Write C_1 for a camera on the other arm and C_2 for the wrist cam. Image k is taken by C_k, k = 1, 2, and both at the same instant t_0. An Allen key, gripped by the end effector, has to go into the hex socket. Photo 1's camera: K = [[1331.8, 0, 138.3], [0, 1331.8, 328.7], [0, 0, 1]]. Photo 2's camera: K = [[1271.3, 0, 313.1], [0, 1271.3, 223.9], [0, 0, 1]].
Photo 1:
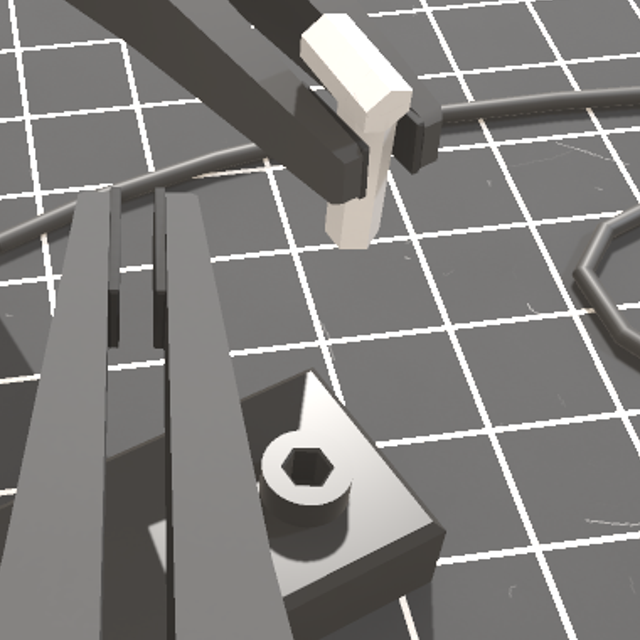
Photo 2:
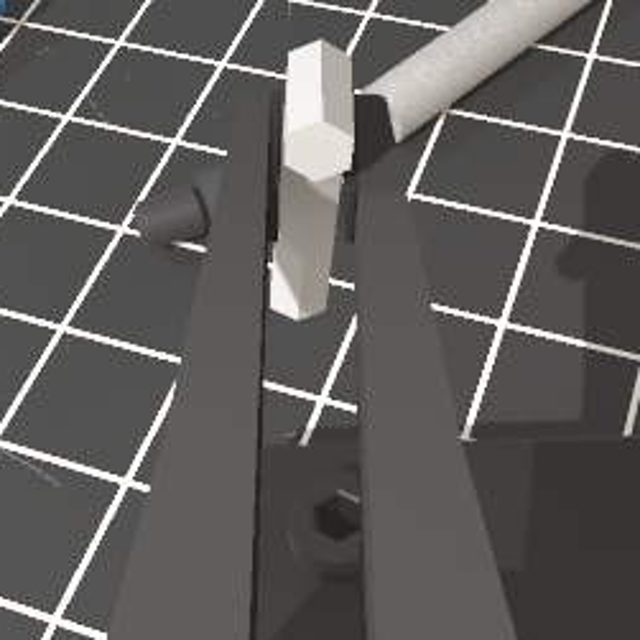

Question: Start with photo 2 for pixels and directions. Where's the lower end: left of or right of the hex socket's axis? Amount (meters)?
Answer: Left, 0.003 m

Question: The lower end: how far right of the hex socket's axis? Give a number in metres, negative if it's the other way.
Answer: -0.003

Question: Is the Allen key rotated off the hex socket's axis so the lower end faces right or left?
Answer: Left

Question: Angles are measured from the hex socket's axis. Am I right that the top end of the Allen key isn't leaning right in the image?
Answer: No

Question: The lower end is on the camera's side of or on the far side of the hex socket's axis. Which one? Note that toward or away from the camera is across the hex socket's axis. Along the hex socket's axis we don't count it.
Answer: Camera's side

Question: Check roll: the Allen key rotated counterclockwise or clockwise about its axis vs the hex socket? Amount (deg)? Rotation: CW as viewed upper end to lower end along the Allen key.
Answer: 0 deg

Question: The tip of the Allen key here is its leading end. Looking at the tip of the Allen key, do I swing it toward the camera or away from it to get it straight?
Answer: Away

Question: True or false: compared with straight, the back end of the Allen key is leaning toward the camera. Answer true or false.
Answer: false
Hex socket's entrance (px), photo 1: (307, 466)
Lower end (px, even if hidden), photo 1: (351, 231)
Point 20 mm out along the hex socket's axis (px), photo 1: (318, 394)
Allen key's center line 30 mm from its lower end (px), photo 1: (370, 92)
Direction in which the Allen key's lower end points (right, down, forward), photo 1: [0.06, 0.50, 0.86]
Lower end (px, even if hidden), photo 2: (297, 300)
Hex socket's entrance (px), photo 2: (338, 515)
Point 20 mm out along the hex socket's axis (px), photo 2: (332, 444)
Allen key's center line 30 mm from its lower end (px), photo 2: (318, 91)
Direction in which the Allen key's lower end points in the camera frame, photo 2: [-0.08, 0.76, 0.64]
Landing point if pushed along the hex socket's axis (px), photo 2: (320, 523)
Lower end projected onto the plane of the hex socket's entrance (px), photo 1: (317, 455)

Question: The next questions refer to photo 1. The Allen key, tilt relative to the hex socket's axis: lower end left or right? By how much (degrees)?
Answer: Right, 1 deg

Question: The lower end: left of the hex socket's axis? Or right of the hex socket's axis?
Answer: Right

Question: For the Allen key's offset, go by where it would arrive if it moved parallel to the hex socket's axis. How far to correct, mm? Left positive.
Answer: 1 mm
